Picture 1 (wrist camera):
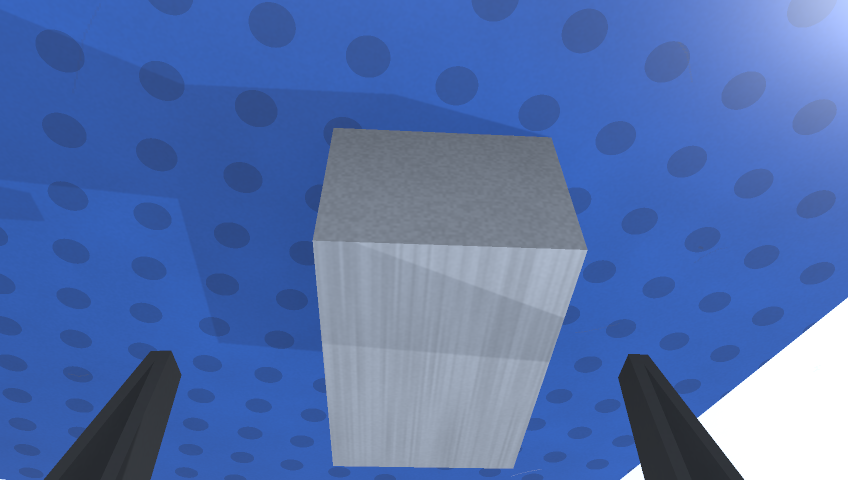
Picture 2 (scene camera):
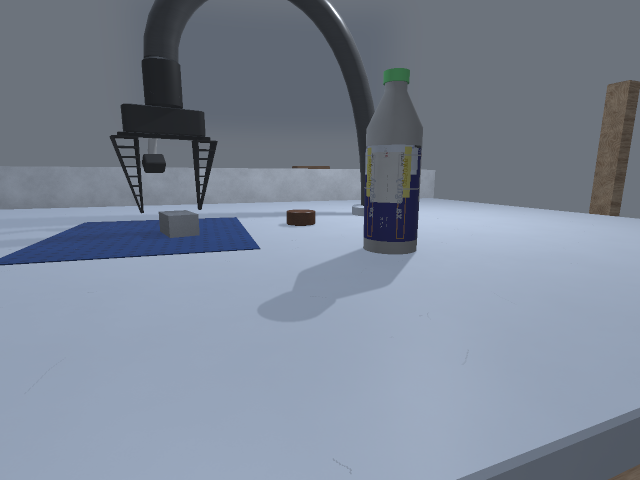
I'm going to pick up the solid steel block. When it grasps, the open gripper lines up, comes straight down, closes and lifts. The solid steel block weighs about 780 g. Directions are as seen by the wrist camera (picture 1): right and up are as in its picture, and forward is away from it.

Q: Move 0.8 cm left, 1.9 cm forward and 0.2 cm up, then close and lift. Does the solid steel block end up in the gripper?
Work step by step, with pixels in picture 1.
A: Open fingertips: [175, 334] and [556, 337]
Their height above the table: 1.9 cm
Way in: clear.
The fingers overlap it by 1.3 cm from their tips.
Width at the pads: 4.2 cm
Once gripped, the pads press on it head-on.
Weight: about 780 g
Center of mass: [432, 316], 0.3 cm horizontally from the middle of where it's gripped
The pads can hold that.
Answer: Yes

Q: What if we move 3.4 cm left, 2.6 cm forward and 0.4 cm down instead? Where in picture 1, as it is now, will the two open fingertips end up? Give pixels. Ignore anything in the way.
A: [75, 354] and [437, 356]

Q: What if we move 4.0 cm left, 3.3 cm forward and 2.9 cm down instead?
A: [66, 455] and [410, 456]
